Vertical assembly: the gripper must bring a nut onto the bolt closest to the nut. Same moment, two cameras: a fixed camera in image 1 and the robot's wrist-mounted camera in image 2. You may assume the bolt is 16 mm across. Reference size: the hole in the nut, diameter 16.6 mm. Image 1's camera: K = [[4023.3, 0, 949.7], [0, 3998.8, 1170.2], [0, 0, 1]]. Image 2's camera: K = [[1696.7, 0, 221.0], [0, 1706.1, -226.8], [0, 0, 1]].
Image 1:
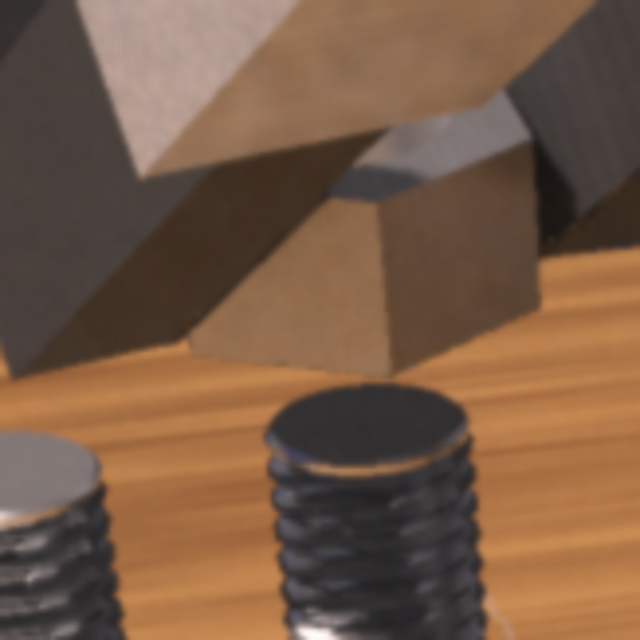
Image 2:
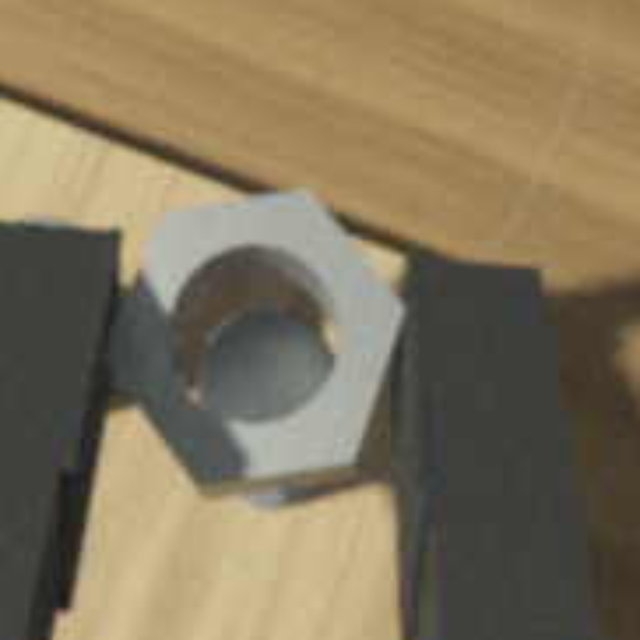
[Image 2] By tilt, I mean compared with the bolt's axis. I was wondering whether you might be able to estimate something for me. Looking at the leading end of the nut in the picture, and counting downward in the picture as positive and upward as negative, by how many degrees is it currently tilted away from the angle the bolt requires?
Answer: -3.8°
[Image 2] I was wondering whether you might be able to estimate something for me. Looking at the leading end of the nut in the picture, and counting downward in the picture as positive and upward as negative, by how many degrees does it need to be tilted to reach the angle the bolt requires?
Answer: +3.8°
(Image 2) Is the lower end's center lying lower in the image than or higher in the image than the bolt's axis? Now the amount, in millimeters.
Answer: 0 mm
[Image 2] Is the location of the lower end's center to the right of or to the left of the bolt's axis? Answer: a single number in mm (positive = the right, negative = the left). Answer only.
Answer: -1
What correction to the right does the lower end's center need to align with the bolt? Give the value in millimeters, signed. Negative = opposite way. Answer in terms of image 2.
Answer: 1
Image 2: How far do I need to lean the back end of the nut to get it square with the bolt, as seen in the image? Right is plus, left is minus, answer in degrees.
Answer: 1.9°
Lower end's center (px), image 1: (348, 291)
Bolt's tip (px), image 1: (367, 420)
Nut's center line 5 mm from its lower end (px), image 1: (342, 229)
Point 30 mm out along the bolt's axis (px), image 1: (329, 31)
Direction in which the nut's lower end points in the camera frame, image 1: [-0.01, 0.78, 0.62]
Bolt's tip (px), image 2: (266, 377)
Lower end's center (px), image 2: (259, 356)
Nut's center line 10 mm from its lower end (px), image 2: (255, 338)
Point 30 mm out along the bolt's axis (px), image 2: (265, 303)
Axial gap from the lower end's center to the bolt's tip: 11 mm
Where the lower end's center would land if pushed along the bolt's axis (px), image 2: (260, 380)
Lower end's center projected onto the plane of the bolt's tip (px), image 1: (361, 424)
